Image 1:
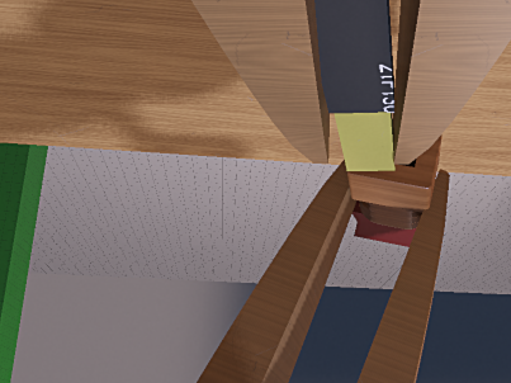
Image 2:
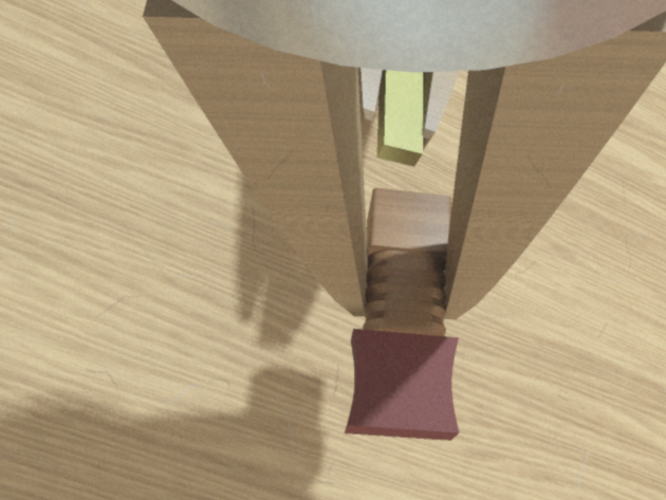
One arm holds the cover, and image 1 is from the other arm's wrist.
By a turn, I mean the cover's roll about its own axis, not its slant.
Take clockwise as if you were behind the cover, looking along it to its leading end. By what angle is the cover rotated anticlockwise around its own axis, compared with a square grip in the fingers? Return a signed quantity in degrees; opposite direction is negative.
-8.2
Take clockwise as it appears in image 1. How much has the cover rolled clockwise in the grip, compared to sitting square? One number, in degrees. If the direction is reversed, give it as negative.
-8.2
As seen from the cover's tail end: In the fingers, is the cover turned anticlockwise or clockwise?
Clockwise
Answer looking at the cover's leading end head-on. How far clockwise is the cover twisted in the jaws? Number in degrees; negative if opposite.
-8.2
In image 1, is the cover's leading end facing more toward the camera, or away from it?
Toward
